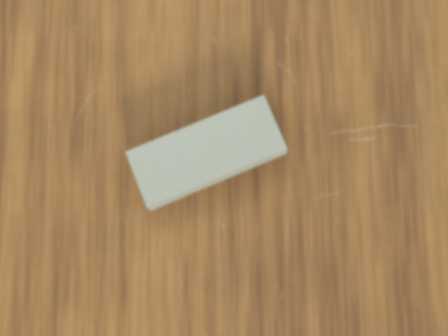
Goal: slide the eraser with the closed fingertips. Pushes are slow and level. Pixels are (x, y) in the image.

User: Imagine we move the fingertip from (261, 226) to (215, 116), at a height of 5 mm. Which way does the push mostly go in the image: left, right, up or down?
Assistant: up

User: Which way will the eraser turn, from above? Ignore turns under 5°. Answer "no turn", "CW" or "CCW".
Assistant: CCW
